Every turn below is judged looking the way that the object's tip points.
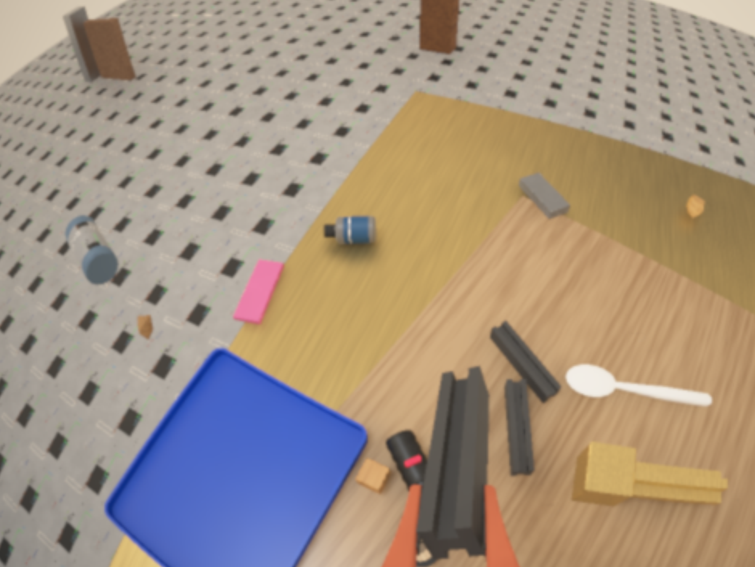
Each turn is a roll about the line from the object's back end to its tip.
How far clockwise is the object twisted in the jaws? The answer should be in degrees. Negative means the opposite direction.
-16
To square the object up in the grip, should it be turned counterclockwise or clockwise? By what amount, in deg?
16° clockwise
